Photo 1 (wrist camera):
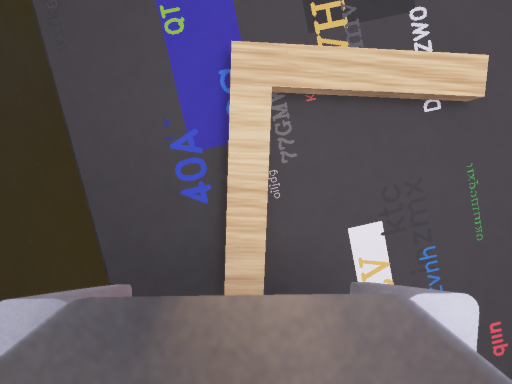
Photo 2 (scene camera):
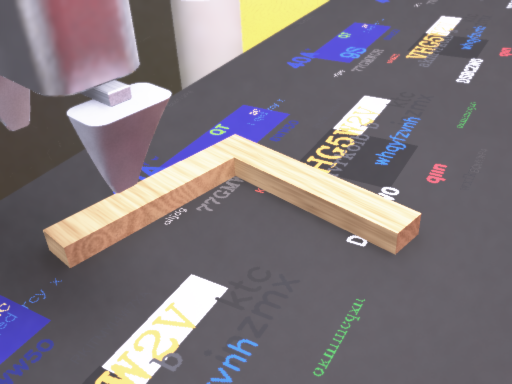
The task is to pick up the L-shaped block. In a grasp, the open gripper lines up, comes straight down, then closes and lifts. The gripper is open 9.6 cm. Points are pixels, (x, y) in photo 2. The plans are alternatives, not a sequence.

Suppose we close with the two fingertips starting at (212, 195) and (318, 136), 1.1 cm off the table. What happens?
It's held firmly, and lifts cleanly.

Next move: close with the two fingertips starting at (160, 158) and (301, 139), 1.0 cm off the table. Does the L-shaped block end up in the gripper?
No

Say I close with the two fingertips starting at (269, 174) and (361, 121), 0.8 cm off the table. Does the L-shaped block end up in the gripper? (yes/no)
no

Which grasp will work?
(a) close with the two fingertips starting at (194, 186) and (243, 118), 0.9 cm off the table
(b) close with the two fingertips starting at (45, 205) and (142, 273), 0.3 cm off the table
(b)
